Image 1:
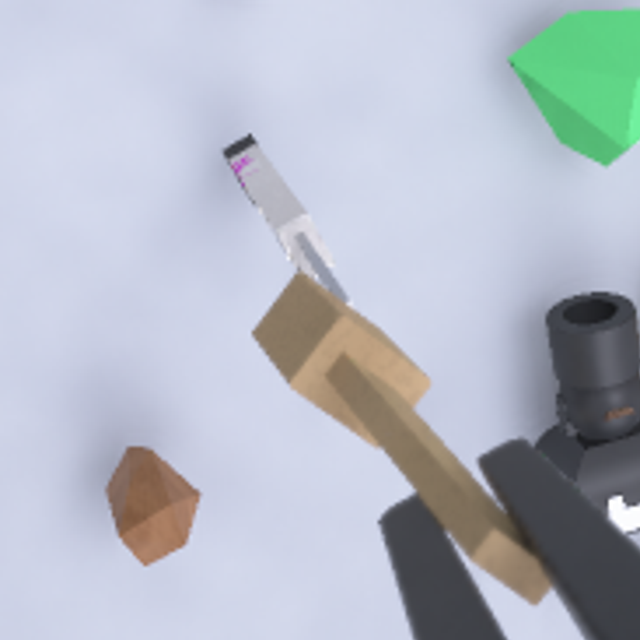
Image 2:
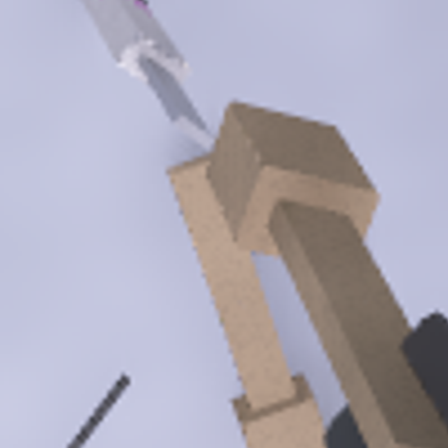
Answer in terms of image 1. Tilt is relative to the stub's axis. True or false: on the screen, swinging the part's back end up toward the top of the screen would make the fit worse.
True
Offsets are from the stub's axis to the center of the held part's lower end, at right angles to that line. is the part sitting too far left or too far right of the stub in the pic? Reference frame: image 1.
too far left
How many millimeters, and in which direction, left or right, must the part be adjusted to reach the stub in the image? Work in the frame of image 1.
8 mm, right
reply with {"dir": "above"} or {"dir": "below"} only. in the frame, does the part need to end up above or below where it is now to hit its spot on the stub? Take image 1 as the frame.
{"dir": "below"}
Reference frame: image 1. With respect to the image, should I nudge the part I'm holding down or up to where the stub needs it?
down
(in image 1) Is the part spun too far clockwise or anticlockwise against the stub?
anticlockwise
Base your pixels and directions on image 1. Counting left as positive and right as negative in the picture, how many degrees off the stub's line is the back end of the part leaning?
-2°
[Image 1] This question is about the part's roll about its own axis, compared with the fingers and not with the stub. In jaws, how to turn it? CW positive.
+23°
